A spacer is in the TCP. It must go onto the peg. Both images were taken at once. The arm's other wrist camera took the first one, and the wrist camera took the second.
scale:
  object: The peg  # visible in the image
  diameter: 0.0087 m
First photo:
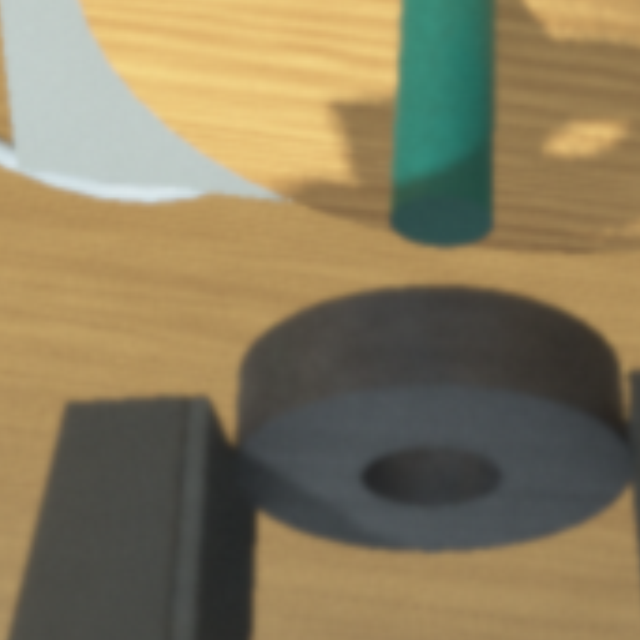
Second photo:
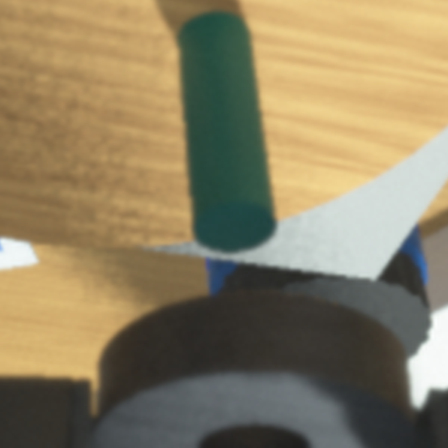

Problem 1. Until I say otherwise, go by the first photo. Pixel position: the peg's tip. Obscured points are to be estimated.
[441, 222]
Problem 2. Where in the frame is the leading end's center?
[428, 380]
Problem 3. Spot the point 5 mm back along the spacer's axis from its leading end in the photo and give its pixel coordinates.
[430, 441]
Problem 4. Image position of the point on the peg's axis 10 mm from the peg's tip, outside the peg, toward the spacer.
[438, 333]
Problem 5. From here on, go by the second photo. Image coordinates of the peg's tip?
[234, 228]
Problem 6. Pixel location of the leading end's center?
[251, 369]
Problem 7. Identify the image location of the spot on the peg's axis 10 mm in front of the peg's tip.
[244, 312]
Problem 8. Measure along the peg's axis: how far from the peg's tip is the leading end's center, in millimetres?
15 mm
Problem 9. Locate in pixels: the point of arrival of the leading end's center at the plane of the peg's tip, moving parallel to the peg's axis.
[237, 241]
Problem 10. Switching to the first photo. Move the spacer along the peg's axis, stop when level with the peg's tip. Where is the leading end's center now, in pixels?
[433, 209]
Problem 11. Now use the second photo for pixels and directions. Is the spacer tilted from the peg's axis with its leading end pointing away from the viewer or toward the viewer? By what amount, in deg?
toward, 2°
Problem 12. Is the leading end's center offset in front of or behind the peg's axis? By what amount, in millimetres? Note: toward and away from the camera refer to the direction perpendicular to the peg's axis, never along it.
behind, 2 mm
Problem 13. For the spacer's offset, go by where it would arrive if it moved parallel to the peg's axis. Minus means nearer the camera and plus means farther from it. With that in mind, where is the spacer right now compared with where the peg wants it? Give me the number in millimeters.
+2 mm
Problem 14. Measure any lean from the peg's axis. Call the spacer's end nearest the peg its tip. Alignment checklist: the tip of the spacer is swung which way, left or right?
right
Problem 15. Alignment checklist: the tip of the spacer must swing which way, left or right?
left
